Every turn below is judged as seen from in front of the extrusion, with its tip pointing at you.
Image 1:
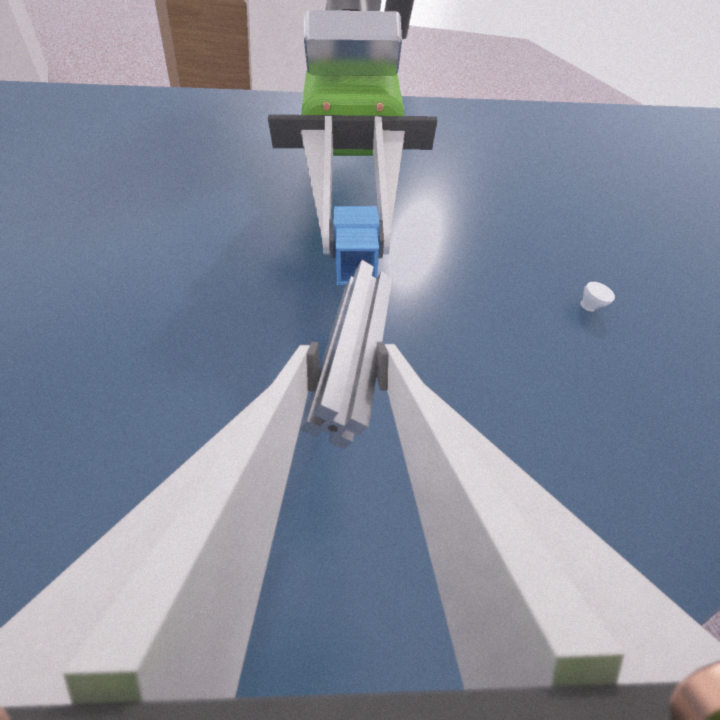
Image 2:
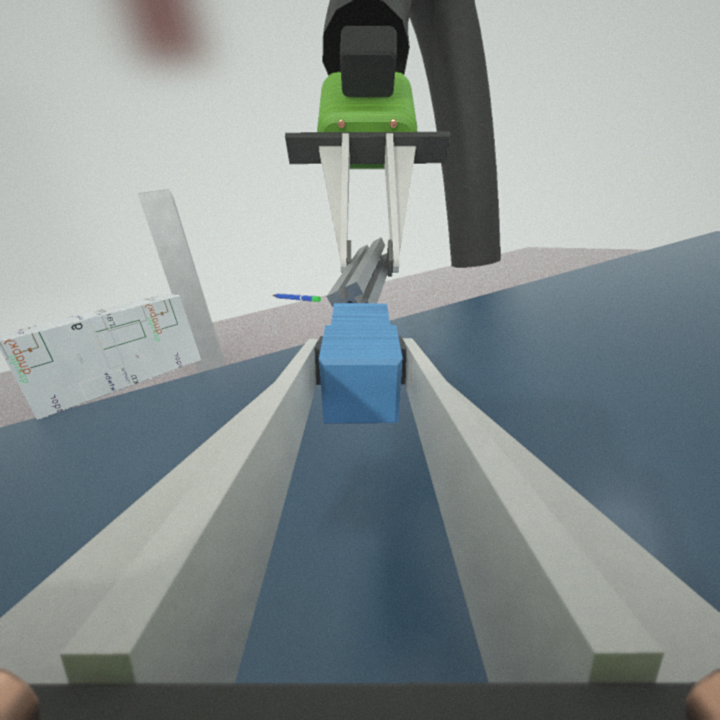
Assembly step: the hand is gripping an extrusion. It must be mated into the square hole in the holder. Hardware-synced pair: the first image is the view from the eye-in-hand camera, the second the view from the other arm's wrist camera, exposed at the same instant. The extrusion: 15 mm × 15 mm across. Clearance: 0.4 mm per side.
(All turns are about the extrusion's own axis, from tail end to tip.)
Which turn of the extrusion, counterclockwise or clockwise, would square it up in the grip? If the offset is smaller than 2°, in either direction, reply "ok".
clockwise
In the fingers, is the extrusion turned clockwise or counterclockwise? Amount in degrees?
counterclockwise, 29°
